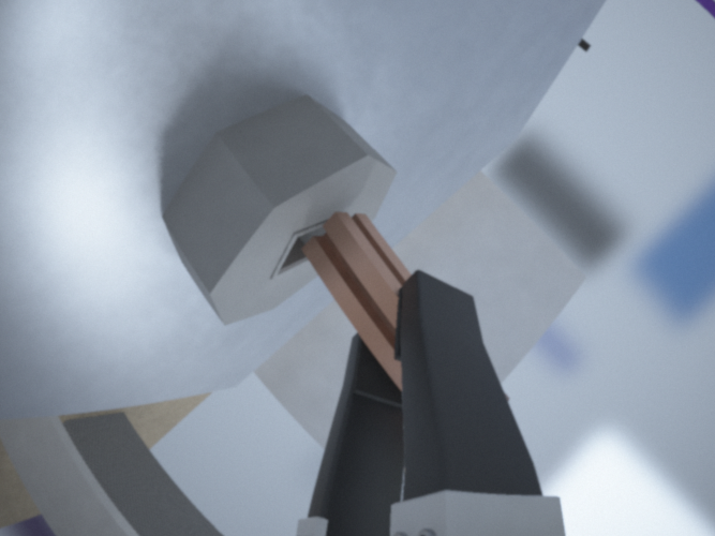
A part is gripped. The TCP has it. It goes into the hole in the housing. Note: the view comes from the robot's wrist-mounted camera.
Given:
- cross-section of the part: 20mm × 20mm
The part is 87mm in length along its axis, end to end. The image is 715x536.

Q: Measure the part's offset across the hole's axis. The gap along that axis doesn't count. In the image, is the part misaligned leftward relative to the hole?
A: No
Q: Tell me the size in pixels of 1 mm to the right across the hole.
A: 2.6
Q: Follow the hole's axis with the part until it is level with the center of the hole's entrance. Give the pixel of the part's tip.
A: [329, 225]
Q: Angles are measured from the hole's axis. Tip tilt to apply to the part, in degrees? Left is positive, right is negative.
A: +7°
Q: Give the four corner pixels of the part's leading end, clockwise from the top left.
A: [335, 211], [365, 213], [333, 247], [301, 249]
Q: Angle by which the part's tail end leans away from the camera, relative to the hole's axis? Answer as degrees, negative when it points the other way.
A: -5
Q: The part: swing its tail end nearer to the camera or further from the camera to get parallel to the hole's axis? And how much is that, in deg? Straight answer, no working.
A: Further, 5 deg
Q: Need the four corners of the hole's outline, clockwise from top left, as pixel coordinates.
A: [298, 238], [336, 222], [315, 255], [279, 273]
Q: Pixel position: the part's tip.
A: [334, 230]
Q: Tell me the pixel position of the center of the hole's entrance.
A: [307, 247]
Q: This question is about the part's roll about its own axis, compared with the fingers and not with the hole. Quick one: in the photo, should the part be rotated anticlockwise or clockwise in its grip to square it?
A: It should be rotated anticlockwise in its grip.
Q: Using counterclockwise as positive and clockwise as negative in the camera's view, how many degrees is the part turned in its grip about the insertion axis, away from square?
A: -15°
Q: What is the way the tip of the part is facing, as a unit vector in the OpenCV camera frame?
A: [-0.61, -0.75, 0.25]
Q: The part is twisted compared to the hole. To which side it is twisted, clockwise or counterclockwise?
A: Clockwise
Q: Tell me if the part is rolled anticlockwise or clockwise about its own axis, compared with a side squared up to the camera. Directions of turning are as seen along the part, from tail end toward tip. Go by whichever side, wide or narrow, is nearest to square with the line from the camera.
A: Anticlockwise
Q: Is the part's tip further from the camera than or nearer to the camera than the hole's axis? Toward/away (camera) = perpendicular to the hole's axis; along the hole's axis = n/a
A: Nearer
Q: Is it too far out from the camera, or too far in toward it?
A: Too far in toward the camera, 2.9 mm.
